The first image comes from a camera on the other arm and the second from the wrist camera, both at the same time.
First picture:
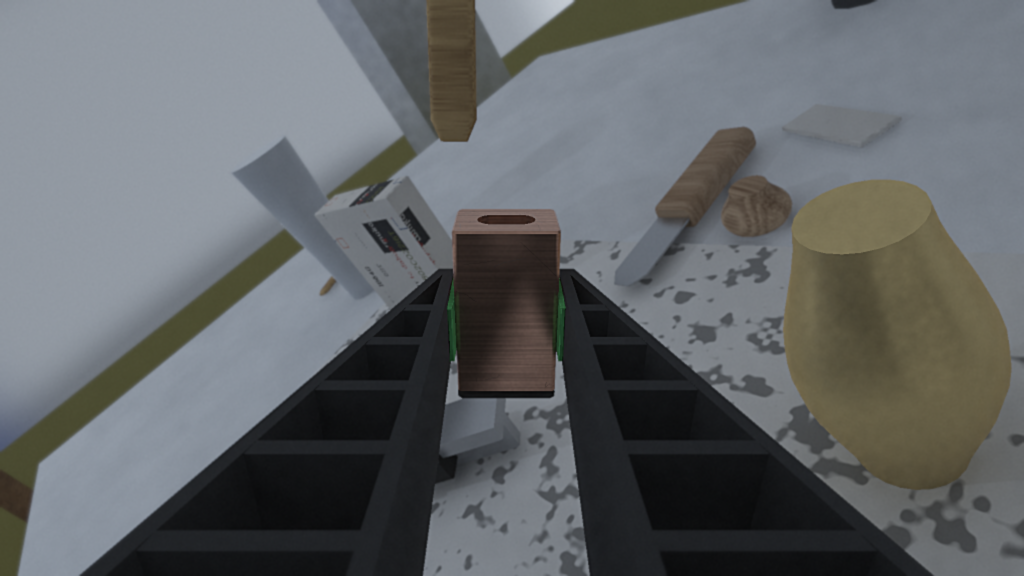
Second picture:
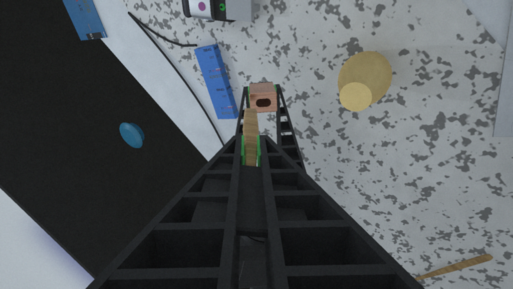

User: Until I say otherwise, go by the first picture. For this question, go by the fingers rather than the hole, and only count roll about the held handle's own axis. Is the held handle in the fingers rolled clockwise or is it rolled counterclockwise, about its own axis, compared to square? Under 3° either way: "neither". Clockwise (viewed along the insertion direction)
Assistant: clockwise

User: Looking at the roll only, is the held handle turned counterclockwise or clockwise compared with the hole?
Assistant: clockwise

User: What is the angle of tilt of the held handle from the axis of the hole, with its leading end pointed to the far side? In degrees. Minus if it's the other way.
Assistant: -5

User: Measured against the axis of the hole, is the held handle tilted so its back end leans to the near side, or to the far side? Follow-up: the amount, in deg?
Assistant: far side, 5°

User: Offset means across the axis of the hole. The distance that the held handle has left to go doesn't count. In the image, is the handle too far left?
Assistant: Yes

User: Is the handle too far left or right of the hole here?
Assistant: left

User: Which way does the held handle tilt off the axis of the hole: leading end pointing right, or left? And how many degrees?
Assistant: 0°
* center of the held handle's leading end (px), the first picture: [454, 141]
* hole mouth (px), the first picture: [506, 219]
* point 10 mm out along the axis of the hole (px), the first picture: [506, 170]
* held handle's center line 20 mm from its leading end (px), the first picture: [451, 27]
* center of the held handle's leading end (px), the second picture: [250, 109]
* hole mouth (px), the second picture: [263, 102]
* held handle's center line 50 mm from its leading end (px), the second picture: [250, 128]
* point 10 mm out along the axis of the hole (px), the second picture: [264, 106]
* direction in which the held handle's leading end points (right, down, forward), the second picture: [-0.01, -0.32, 0.95]
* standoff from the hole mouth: 15.6 mm
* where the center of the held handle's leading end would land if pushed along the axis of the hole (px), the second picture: [250, 103]
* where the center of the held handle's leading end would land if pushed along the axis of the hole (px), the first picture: [457, 219]

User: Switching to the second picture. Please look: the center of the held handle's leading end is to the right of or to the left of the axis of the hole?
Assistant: left

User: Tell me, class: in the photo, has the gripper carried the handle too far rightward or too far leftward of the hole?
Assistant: It has carried it too far leftward.
